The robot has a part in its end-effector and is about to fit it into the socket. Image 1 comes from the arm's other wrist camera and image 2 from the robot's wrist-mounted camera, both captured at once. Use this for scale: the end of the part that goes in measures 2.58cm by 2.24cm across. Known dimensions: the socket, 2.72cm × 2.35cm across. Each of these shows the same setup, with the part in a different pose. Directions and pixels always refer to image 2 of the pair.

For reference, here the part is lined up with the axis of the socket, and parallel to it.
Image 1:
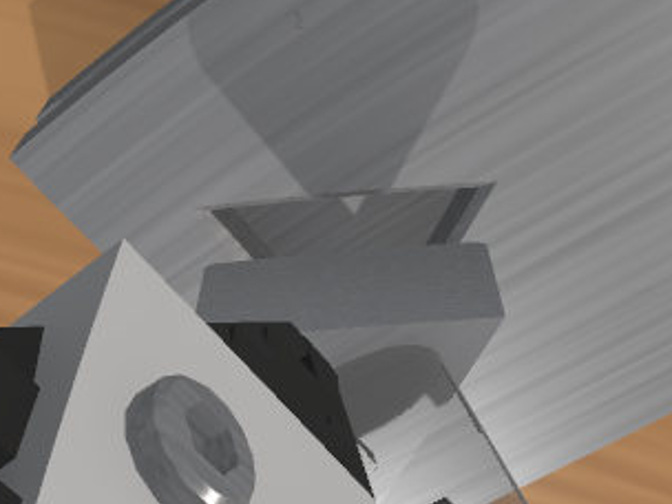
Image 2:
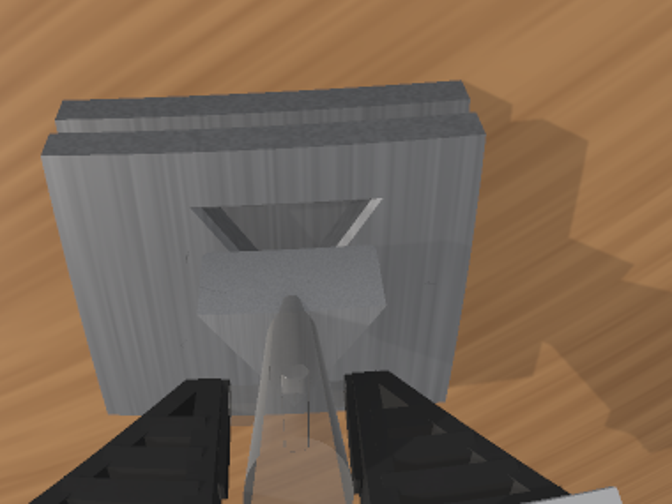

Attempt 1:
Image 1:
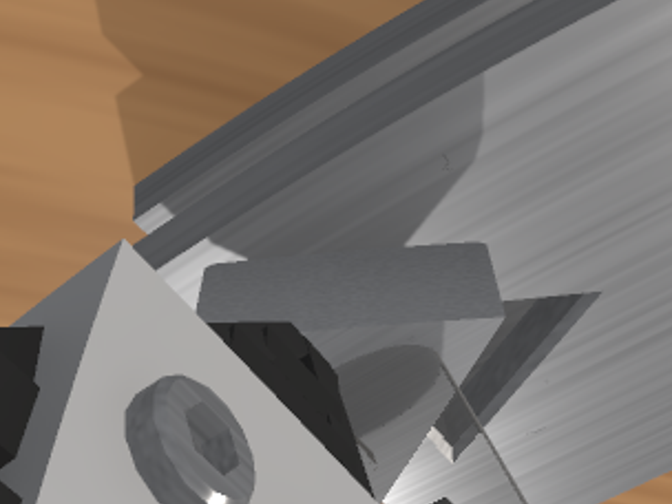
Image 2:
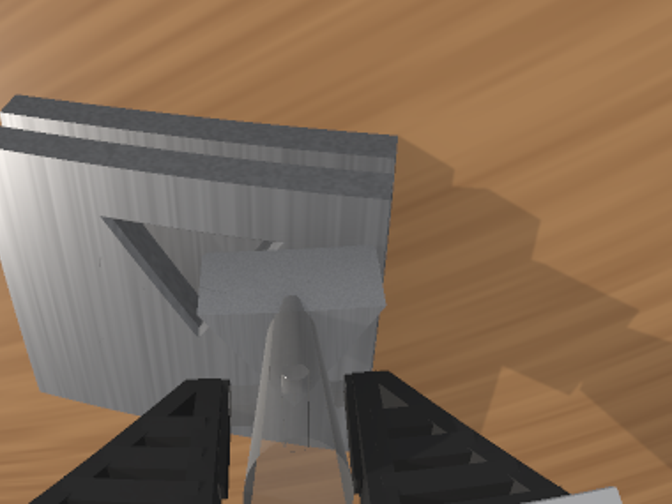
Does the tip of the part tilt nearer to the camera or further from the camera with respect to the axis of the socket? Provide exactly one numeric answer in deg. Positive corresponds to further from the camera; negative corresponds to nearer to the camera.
+4
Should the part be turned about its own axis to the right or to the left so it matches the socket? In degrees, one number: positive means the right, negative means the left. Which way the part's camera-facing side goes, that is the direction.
+2
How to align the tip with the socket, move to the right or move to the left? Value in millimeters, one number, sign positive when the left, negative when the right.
+15.5
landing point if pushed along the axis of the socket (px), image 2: (294, 266)

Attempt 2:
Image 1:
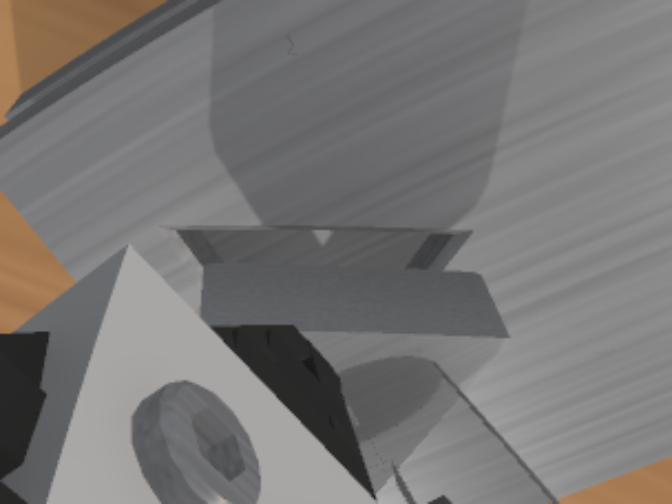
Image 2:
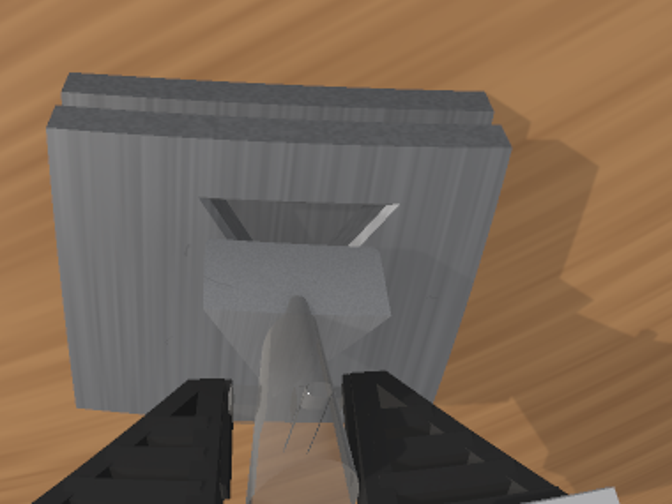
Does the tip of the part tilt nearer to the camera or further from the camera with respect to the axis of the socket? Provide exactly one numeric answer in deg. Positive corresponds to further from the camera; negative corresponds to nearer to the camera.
-7
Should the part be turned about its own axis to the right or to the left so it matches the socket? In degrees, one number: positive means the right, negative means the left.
-4
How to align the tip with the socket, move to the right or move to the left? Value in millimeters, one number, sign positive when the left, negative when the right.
-1.6
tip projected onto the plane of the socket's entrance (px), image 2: (284, 253)

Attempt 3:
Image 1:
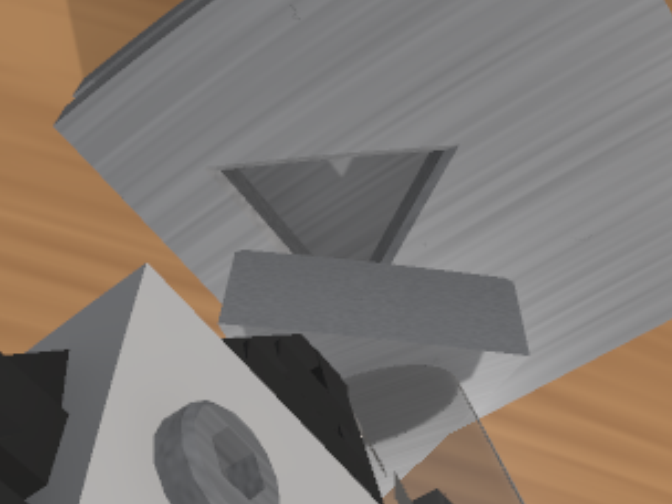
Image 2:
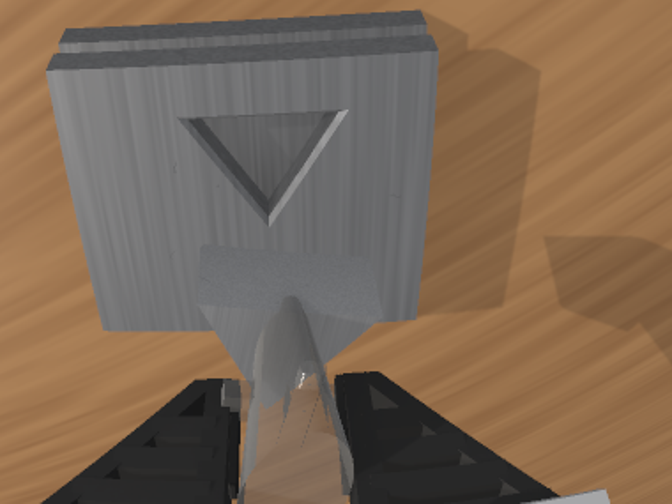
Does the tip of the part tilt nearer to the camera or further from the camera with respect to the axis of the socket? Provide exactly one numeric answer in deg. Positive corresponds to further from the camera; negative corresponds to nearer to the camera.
+1
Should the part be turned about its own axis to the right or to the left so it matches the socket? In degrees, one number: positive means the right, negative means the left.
-11
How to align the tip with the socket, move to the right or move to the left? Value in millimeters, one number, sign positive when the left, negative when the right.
+1.6
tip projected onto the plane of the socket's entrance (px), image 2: (274, 173)
